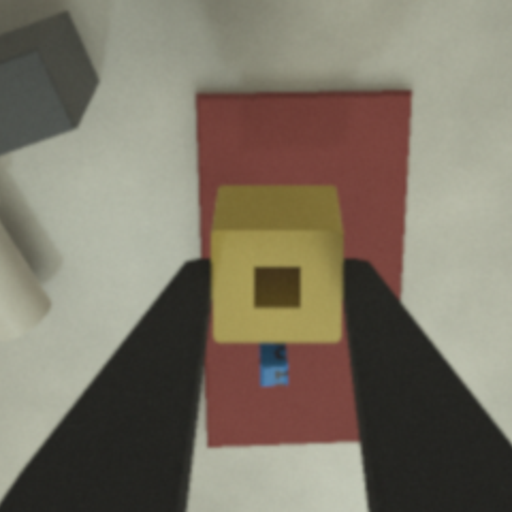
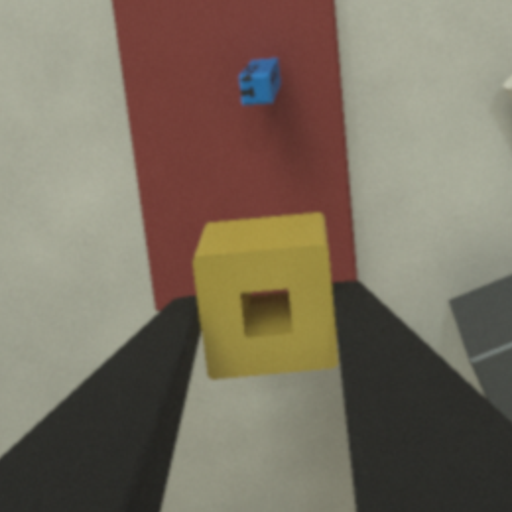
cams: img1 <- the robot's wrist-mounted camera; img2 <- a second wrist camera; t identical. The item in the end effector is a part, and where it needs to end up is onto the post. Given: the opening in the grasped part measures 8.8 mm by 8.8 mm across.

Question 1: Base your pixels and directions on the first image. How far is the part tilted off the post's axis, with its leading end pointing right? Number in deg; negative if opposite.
2.8
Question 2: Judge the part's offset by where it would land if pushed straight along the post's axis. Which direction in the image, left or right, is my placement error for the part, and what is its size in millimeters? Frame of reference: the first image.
Right, 3 mm
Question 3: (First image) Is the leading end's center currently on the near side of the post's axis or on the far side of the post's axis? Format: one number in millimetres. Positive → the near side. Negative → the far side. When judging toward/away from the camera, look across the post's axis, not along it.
38
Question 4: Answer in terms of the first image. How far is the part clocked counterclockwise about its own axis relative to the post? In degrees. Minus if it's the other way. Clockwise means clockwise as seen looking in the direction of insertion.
0.0
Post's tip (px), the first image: [274, 376]
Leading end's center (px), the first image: [277, 237]
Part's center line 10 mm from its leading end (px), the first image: [277, 263]
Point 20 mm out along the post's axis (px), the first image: [278, 442]
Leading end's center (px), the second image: [270, 273]
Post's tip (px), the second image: [255, 90]
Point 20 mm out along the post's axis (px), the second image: [243, 108]
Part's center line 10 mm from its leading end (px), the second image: [268, 294]
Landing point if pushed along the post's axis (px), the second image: [271, 266]
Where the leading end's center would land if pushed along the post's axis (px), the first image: [276, 228]
